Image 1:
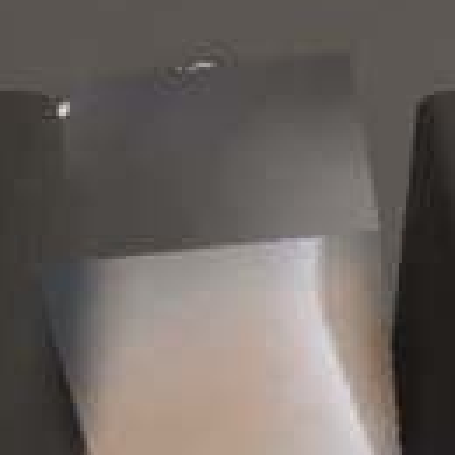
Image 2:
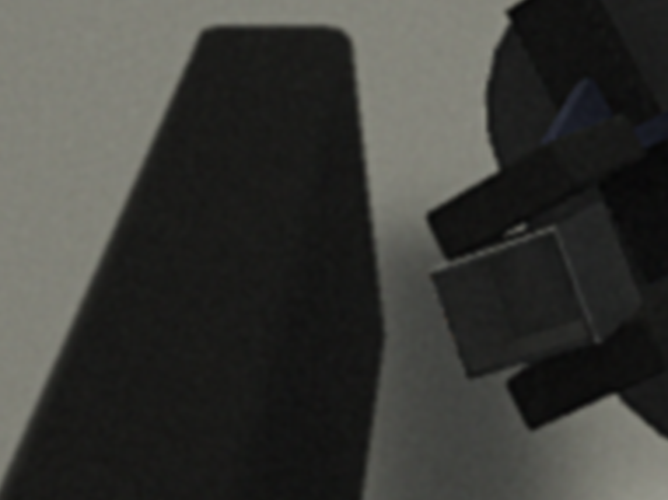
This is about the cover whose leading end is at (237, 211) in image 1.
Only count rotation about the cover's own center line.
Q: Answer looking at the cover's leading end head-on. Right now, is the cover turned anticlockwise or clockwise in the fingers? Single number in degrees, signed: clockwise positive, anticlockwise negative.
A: 7.7

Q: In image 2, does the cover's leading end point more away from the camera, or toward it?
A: toward
